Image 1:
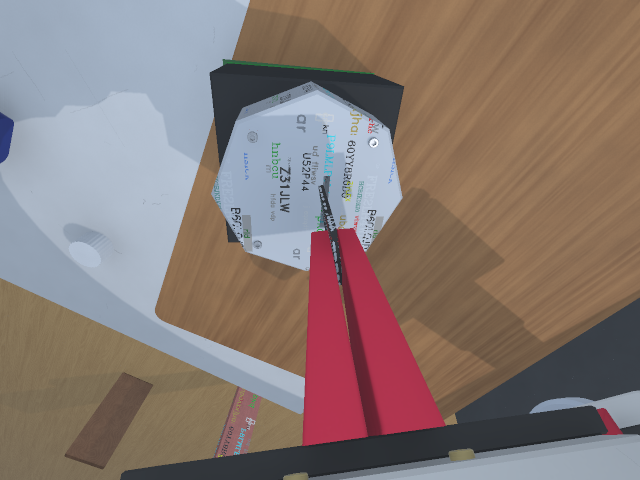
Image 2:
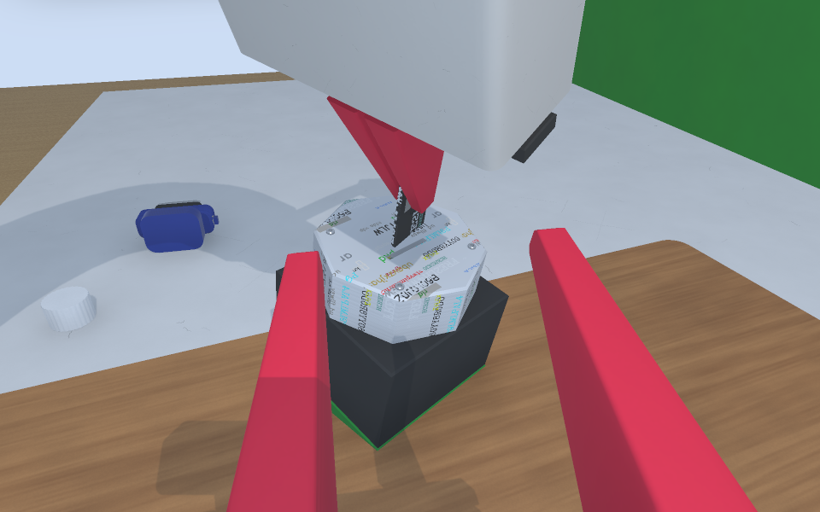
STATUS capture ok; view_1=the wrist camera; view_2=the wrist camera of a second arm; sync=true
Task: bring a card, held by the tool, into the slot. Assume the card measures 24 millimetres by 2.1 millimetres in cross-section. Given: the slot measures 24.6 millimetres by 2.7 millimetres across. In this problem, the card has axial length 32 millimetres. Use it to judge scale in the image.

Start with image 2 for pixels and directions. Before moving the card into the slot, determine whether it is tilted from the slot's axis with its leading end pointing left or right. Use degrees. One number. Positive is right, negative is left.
1
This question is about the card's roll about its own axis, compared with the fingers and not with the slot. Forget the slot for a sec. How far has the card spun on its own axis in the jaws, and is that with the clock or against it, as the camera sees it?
5 degrees against the clock
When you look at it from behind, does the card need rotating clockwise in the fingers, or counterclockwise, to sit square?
clockwise
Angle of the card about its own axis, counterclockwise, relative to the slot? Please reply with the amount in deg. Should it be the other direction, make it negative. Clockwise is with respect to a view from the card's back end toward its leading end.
12
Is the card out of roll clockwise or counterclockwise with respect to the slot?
Counterclockwise
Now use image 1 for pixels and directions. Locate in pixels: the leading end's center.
(324,211)
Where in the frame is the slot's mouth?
(324,203)
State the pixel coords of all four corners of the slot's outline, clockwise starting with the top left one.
(323,176), (330,176), (325,227), (319,227)
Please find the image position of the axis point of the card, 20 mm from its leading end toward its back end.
(331,238)
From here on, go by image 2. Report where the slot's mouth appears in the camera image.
(406,248)
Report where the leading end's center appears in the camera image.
(407,234)
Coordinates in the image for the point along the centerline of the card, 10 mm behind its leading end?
(410,216)
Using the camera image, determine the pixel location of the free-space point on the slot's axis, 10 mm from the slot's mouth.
(410,231)
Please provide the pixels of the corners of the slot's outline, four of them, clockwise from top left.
(385,256), (423,237), (427,240), (389,259)
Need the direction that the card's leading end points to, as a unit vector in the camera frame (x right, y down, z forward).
[-0.13, 0.75, 0.65]
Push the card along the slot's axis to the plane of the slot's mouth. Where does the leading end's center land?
(405,247)
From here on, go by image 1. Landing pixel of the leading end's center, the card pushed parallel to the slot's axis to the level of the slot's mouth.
(322,203)
